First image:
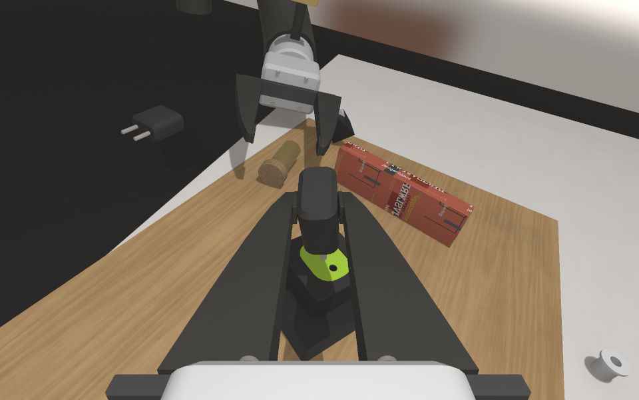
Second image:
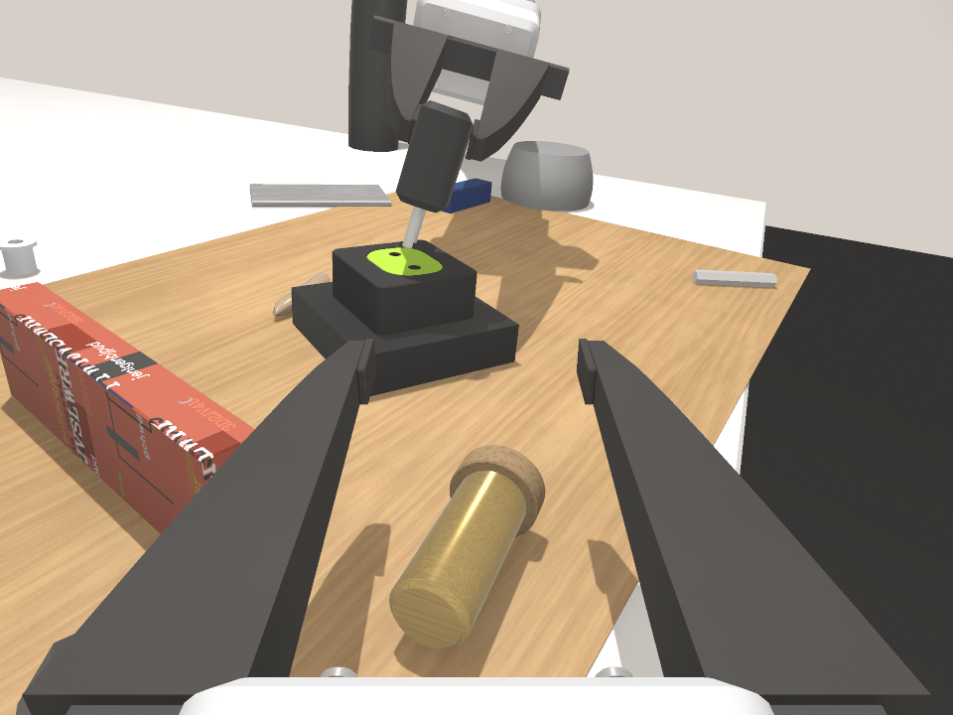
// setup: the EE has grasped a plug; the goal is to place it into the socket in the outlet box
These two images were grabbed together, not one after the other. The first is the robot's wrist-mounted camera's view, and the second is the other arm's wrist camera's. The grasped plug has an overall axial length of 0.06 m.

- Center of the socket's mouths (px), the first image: (325, 258)
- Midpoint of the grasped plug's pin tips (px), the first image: (323, 245)
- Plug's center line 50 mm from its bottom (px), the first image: (318, 199)
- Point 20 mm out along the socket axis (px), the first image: (330, 238)
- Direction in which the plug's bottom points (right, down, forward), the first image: [0.08, 0.63, 0.77]
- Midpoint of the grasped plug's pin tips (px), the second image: (409, 244)
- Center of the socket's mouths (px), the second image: (404, 260)
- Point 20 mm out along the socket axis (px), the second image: (406, 217)
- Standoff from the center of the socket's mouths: 8.9 mm
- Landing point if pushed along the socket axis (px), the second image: (408, 263)
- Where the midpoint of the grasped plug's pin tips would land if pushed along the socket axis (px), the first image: (321, 254)
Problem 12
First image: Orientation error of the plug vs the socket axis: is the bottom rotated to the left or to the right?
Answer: Right
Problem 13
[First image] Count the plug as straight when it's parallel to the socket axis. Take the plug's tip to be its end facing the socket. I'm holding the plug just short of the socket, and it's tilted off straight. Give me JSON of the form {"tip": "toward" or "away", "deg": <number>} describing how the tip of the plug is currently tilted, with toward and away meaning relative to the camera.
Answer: {"tip": "away", "deg": 13}
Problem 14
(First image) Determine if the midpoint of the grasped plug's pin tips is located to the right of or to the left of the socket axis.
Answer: Left
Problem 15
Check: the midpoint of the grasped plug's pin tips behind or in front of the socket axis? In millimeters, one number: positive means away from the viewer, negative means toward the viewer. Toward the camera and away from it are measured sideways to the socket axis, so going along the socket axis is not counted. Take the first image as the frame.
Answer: 3.0
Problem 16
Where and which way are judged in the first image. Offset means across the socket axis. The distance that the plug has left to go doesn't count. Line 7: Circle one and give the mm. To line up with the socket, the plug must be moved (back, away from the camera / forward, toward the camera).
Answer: Forward, toward the camera, 3.0 mm
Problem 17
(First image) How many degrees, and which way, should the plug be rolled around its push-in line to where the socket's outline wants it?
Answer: 37° counterclockwise.
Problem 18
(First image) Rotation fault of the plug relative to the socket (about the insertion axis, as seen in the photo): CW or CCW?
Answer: CW
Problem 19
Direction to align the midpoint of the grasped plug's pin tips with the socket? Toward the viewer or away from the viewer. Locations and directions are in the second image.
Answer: Away
